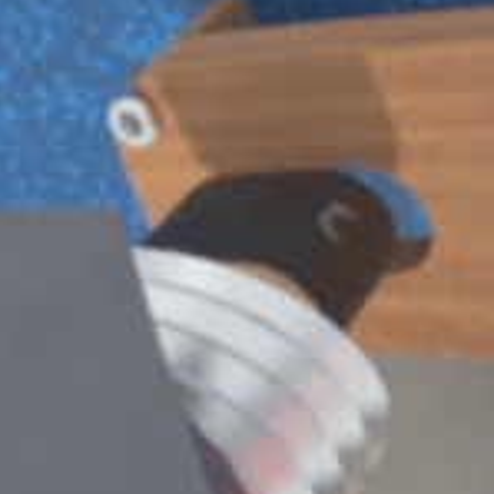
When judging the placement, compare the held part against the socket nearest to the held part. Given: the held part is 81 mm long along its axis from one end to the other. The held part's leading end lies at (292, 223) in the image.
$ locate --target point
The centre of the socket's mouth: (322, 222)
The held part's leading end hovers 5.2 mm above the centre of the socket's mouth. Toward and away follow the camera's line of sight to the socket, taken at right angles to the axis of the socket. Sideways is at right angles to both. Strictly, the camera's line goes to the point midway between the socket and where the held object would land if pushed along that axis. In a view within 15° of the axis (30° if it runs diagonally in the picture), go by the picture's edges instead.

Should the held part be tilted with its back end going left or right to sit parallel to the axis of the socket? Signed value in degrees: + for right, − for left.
1.1
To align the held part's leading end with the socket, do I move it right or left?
Right
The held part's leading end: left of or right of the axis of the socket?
Left
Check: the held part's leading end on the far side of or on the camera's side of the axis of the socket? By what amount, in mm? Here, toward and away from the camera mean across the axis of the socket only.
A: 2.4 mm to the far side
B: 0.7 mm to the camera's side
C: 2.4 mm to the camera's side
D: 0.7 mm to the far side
C
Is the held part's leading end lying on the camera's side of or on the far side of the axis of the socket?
Camera's side
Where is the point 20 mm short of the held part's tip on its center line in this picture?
(193, 342)
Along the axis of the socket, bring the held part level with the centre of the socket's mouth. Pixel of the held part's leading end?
(314, 195)
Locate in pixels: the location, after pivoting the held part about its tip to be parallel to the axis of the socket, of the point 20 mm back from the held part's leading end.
(195, 346)
